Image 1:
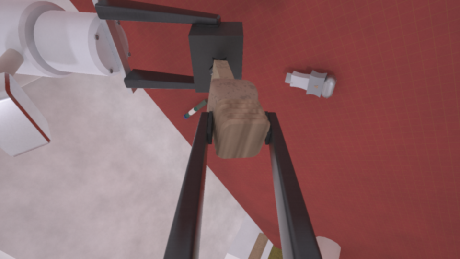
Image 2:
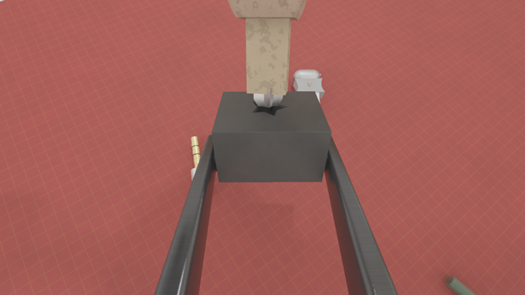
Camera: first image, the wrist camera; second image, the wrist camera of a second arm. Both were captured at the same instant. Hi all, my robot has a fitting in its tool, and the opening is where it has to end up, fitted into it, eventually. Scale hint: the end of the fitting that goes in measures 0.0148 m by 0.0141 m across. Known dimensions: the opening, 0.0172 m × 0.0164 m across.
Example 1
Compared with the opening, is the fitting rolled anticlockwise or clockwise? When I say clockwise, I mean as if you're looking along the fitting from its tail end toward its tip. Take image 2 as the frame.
Clockwise
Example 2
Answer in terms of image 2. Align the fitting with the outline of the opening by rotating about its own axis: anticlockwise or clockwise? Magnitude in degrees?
Anticlockwise, 11°
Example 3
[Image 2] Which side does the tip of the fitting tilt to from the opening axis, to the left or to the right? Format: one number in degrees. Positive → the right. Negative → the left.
0
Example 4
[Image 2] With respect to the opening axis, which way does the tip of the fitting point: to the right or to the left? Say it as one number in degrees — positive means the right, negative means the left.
0
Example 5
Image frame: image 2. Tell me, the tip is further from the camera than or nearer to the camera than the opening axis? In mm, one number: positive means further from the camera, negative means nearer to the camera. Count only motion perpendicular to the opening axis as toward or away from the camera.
-1.9
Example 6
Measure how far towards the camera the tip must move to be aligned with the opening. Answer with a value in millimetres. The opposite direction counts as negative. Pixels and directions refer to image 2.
-1.9
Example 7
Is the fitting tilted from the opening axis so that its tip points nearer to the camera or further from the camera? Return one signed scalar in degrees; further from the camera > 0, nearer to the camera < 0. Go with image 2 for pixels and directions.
-12
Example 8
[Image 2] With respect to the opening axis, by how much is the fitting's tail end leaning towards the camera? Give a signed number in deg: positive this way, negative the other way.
-12
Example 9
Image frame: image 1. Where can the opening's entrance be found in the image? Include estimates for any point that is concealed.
[219, 66]
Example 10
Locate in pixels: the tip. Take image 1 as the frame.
[217, 66]
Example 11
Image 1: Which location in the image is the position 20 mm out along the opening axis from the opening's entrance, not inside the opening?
[218, 78]
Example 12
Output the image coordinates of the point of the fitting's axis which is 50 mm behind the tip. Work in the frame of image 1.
[229, 101]
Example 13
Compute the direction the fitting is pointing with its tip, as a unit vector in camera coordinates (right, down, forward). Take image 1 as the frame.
[-0.21, -0.70, 0.68]
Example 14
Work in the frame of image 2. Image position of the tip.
[267, 105]
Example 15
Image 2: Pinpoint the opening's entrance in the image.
[268, 106]
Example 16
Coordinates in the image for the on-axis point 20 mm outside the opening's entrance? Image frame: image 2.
[268, 69]
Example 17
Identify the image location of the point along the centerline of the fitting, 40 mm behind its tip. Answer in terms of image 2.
[269, 18]
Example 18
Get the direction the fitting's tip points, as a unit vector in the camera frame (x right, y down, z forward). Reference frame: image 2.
[-0.01, 0.91, 0.41]
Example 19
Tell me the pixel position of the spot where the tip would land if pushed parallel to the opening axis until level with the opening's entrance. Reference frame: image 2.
[267, 108]
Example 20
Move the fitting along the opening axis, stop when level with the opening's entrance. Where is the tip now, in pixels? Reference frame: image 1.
[217, 65]
